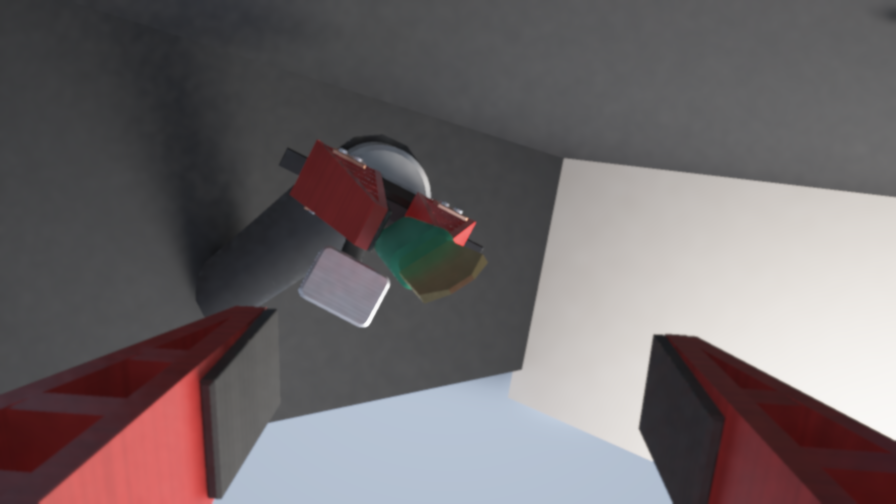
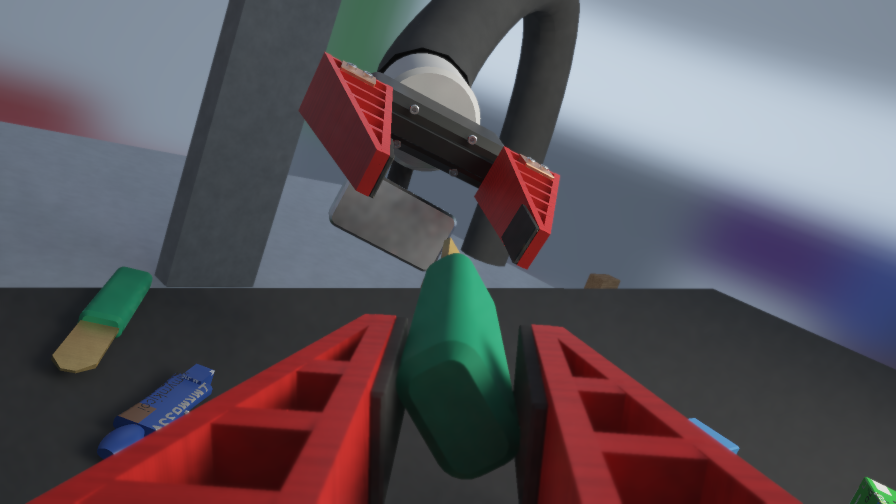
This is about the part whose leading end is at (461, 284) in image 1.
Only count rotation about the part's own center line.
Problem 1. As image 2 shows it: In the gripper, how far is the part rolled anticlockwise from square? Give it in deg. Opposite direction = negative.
32

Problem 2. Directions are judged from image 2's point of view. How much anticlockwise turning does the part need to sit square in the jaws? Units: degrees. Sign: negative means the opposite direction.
-32

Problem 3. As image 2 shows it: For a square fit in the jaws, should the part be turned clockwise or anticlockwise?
Clockwise

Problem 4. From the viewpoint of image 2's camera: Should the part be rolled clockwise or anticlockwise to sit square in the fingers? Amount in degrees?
Clockwise, 32°
